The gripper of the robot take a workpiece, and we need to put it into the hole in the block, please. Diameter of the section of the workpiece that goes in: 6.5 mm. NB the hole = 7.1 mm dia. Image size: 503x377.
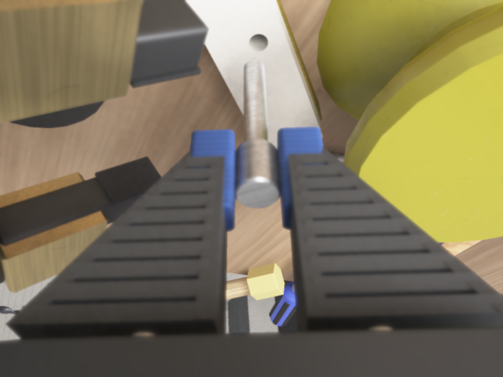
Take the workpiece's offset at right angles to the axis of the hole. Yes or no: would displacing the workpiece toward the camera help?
No
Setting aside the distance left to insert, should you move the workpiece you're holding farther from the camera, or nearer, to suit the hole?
Farther
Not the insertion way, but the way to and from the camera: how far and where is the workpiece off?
5.5 mm too close to the camera
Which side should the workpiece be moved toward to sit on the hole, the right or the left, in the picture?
right
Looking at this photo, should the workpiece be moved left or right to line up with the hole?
It should be moved right.
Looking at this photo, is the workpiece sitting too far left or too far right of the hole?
It's sitting too far left.
